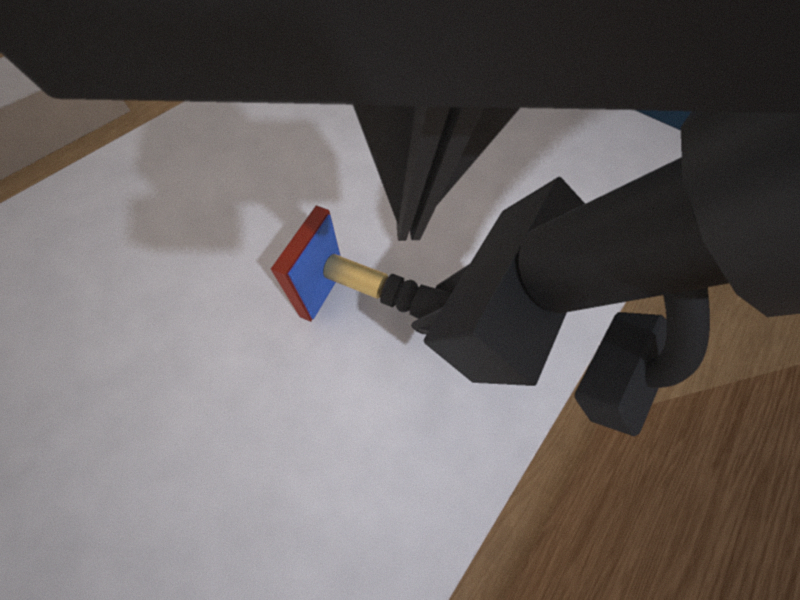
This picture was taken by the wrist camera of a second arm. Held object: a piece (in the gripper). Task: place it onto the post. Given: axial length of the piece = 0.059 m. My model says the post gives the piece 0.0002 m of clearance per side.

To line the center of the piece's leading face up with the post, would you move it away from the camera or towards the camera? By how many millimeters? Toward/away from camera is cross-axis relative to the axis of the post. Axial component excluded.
Unclear from this view: somewhere between 2.0 mm towards and 14.0 mm away. I'd look again from closer, or from another side.
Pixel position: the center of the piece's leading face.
(386, 288)
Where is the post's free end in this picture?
(383, 287)
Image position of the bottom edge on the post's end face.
(379, 297)
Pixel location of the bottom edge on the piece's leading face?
(380, 303)
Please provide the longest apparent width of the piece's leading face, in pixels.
32 px
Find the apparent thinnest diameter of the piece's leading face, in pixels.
7 px
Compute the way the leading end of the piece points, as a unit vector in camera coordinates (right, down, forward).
[-0.92, -0.36, 0.17]
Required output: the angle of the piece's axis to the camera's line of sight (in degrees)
77 degrees
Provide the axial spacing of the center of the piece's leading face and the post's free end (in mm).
2.7 mm
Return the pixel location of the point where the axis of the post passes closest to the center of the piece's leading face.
(386, 288)
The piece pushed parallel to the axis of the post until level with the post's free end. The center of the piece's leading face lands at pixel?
(383, 287)
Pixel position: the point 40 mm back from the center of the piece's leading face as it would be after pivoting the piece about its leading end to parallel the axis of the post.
(430, 305)
